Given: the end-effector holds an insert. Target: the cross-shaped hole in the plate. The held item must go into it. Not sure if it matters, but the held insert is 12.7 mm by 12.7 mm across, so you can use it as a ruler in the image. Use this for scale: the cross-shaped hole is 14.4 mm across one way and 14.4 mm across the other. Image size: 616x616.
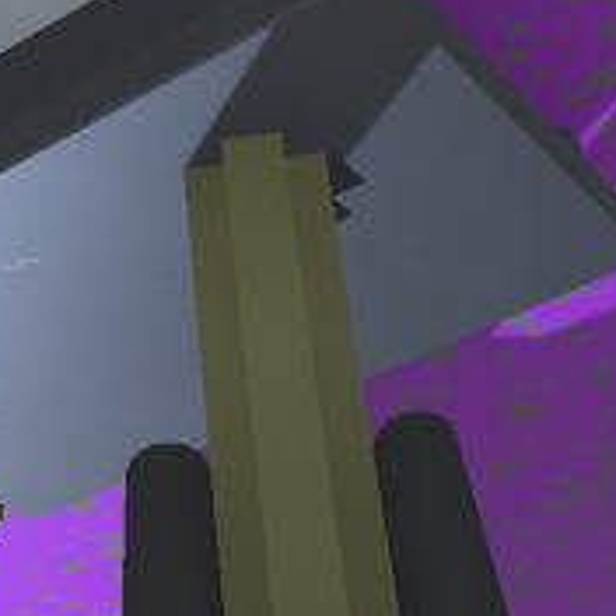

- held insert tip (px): [256, 178]
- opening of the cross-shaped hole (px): [280, 196]
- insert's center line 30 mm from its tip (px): [294, 483]
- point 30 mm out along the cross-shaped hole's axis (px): [321, 497]
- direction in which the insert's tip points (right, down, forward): [-0.09, -0.76, 0.64]
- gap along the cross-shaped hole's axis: 0.2 mm
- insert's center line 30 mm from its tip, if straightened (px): [294, 483]
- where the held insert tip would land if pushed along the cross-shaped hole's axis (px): [256, 177]
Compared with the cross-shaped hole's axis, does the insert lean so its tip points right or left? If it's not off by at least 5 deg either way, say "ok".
ok
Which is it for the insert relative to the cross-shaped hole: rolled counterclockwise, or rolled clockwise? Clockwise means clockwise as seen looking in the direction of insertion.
clockwise
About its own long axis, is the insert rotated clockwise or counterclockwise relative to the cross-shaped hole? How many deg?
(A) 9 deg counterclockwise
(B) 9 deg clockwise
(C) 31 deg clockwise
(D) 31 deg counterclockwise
C
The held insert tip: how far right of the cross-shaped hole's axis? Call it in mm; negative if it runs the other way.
-2.0
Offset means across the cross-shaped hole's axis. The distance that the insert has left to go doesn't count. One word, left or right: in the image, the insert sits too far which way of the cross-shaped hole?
left
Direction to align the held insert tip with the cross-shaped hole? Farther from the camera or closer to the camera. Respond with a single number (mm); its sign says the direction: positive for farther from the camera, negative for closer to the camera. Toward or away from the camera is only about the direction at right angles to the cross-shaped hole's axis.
3.4
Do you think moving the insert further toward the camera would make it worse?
Yes
